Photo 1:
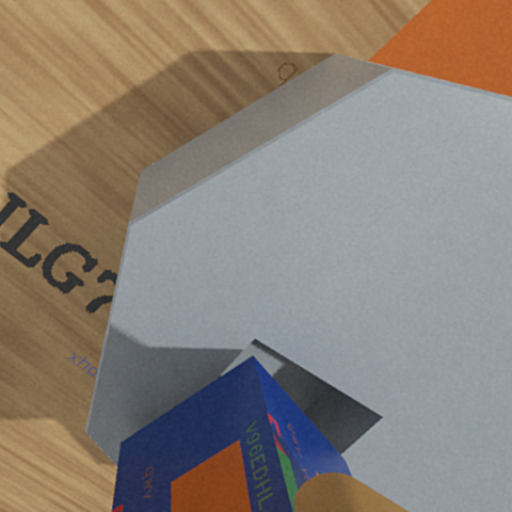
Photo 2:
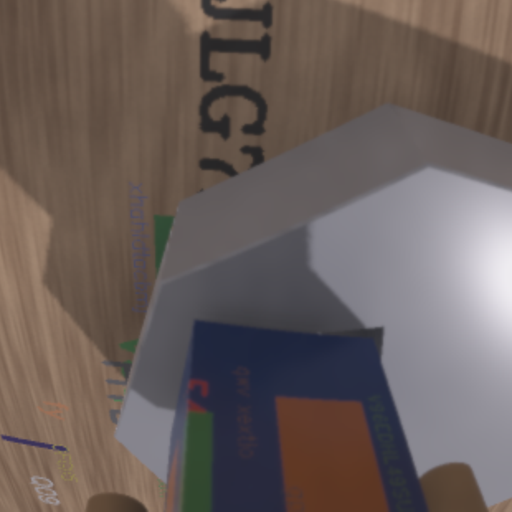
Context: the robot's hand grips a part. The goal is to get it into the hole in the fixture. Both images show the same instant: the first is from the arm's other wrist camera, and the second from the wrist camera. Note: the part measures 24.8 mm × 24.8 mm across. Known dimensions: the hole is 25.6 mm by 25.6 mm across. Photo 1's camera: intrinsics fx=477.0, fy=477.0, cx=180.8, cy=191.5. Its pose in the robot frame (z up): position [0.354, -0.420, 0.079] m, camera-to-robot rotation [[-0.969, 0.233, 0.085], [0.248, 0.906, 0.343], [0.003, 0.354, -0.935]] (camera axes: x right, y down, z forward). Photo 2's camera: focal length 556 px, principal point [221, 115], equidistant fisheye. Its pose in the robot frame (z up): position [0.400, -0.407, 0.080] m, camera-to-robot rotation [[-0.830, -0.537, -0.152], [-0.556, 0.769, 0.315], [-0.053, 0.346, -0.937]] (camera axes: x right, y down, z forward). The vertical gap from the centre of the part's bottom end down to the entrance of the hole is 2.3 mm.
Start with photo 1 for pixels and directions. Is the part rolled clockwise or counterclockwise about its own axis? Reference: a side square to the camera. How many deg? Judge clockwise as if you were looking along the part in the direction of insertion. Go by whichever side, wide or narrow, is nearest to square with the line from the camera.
Counterclockwise, 30°
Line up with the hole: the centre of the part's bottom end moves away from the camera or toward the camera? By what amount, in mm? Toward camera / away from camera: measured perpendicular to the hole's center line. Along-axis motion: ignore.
0 mm
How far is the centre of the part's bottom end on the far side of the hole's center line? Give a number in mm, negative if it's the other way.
0
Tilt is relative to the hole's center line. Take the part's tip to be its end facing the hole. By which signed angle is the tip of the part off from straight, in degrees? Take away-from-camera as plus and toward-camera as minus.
+3°
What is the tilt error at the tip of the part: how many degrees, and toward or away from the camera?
3° away from the camera
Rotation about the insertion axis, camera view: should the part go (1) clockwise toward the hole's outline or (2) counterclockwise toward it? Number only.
2
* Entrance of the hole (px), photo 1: [267, 431]
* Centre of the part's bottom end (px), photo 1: [234, 451]
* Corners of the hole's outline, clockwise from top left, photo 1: [254, 338], [383, 417], [278, 510], [154, 446]
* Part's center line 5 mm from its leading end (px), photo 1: [238, 479]
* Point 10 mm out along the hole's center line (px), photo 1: [280, 491]
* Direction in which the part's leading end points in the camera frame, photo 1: [-0.02, -0.30, 0.95]
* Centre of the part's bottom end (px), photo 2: [266, 392]
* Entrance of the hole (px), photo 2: [295, 394]
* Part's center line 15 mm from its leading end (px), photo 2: [273, 474]
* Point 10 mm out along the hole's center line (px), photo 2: [299, 445]
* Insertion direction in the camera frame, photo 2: [0.05, -0.35, 0.94]
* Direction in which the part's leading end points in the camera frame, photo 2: [0.00, -0.32, 0.95]
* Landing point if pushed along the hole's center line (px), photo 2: [266, 381]
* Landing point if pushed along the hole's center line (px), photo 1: [232, 438]
